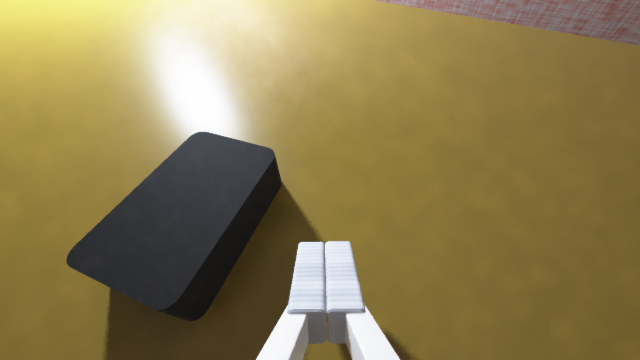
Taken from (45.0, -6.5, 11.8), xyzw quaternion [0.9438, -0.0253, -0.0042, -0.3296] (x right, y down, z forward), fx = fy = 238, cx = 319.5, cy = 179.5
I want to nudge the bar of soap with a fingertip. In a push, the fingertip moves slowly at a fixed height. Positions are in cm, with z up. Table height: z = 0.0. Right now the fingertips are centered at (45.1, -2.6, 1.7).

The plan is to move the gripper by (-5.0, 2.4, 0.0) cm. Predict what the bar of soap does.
It slides along with almost no turn.

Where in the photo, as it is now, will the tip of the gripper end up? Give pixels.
(220, 212)

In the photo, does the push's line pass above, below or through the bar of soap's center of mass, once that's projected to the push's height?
Through it
